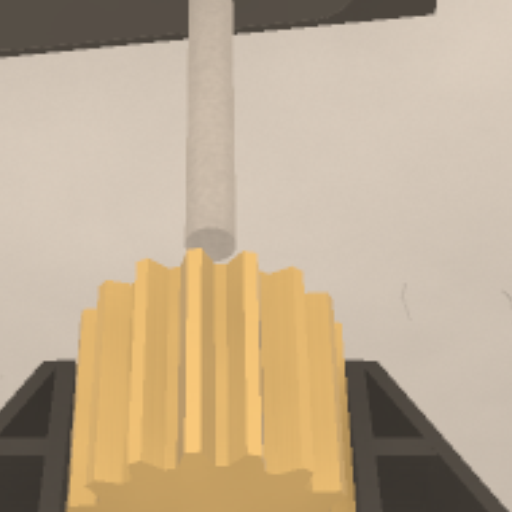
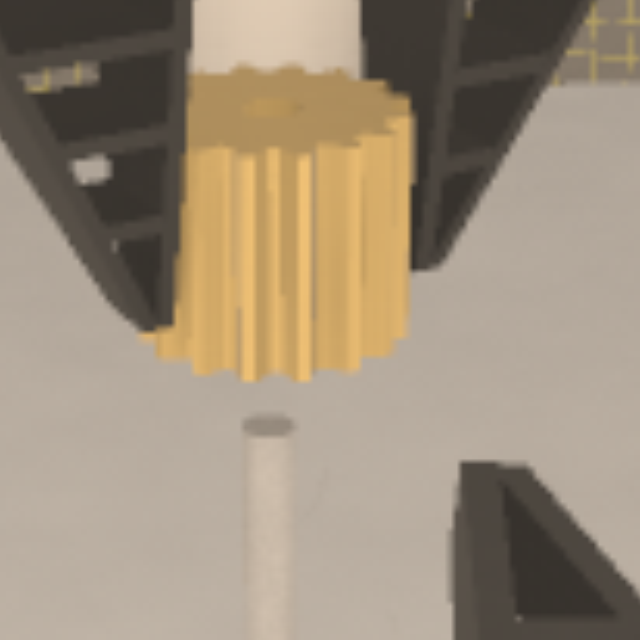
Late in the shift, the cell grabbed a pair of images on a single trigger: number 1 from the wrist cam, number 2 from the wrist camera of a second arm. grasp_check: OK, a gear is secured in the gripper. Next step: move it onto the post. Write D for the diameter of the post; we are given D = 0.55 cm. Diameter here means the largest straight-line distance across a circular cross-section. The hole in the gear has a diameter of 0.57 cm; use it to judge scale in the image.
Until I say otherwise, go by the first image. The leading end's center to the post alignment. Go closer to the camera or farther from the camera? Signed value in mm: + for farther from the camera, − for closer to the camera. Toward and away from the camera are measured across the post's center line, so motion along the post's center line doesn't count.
-1.0
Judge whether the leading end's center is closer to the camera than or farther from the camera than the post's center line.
Farther
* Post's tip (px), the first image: x=210, y=245
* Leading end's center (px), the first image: x=210, y=336
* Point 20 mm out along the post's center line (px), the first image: x=210, y=398
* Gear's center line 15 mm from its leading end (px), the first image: x=210, y=460
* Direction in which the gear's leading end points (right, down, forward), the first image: [0.00, -0.83, 0.56]
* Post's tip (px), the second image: x=268, y=426
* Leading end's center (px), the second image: x=272, y=325
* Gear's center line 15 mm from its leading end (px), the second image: x=272, y=183
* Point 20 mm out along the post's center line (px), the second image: x=267, y=243
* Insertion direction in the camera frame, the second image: [0.02, 0.87, 0.49]
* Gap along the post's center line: 11.5 mm
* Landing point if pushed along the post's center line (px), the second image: x=273, y=429
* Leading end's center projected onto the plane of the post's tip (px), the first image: x=210, y=251
